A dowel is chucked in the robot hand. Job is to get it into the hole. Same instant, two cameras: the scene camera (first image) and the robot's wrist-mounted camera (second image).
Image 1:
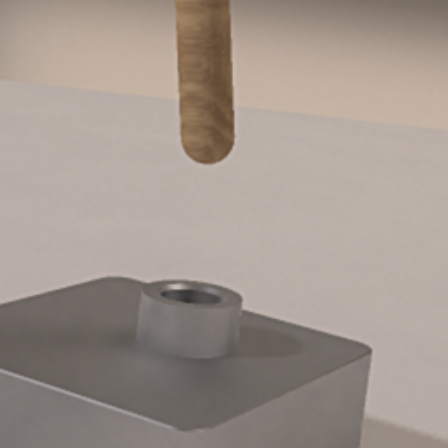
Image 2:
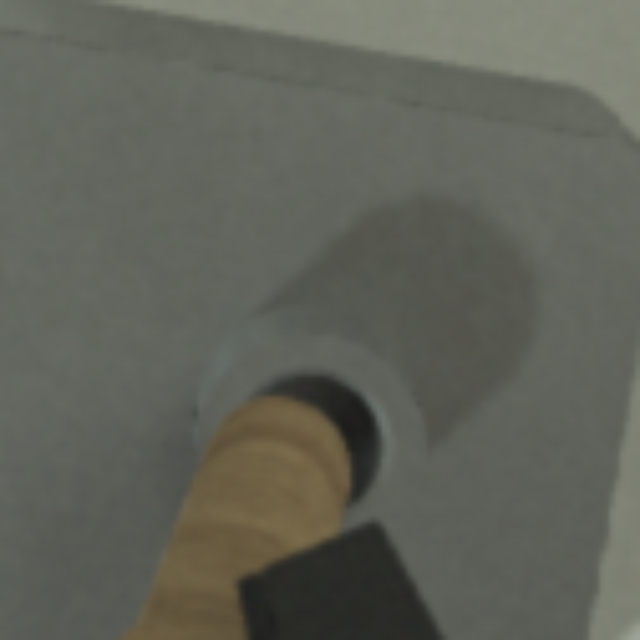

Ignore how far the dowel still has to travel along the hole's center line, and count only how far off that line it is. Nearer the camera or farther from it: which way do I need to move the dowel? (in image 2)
Farther from it.
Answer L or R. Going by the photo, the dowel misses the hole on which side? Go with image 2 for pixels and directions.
L
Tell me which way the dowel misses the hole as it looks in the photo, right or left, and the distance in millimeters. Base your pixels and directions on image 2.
Left, 2.1 millimeters
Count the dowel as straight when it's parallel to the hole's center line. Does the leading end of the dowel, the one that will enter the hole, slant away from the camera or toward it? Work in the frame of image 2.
toward
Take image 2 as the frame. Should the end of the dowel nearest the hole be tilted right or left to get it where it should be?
left
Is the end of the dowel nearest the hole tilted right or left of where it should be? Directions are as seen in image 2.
right
